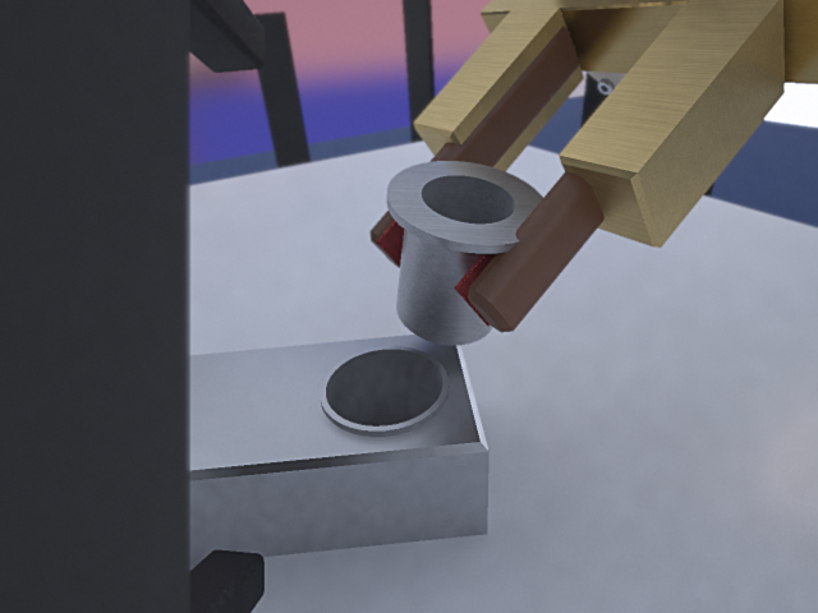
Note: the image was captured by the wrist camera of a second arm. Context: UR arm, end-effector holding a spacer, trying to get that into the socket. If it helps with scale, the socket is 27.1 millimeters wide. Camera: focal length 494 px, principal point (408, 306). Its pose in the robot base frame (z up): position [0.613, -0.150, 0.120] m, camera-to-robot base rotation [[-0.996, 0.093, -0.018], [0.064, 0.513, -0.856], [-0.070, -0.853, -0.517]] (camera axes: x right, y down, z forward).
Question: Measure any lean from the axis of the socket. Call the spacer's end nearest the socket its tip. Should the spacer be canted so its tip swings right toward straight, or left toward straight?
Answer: Right

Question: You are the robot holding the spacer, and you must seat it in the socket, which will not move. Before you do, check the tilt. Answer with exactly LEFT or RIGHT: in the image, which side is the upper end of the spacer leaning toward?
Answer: RIGHT

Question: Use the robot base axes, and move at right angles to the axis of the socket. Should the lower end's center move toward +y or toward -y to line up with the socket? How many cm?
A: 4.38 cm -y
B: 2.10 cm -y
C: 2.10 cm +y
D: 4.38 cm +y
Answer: C

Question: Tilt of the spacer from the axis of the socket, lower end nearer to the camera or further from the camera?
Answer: further

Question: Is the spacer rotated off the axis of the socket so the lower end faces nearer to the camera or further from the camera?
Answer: further

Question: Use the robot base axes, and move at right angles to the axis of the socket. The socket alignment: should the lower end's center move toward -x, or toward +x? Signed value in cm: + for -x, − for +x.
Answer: -1.72

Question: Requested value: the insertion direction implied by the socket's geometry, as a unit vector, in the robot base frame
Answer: [0.00, 0.00, -1.00]

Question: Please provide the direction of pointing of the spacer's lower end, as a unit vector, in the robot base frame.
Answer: [0.15, -0.20, -0.97]

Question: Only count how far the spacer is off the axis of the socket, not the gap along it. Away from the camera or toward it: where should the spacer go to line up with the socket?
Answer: Toward it

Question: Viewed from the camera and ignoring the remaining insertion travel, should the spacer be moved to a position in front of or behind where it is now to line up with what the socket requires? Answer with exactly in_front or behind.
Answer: in_front

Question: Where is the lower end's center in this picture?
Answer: (446, 309)

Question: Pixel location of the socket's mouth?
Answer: (384, 383)

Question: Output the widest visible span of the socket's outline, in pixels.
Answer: 118

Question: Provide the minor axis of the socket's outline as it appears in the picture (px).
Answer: 76

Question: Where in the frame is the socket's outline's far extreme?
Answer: (384, 349)

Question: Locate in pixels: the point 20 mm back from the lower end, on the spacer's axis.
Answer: (458, 246)

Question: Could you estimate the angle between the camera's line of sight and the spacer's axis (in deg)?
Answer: 49

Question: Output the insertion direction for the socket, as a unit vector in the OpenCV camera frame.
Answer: [0.07, 0.85, 0.52]

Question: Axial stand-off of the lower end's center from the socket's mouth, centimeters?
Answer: 0.57 cm

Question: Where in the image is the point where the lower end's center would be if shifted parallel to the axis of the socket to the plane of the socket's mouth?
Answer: (446, 327)

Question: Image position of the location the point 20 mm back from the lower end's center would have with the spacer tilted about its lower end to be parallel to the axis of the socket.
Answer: (443, 238)
